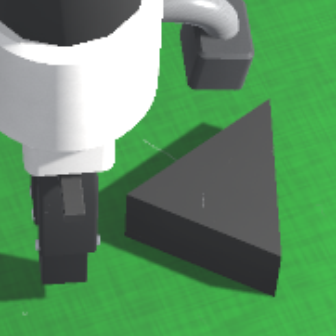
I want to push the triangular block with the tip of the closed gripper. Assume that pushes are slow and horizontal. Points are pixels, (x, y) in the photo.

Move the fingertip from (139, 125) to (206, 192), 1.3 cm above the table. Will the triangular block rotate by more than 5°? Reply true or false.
false
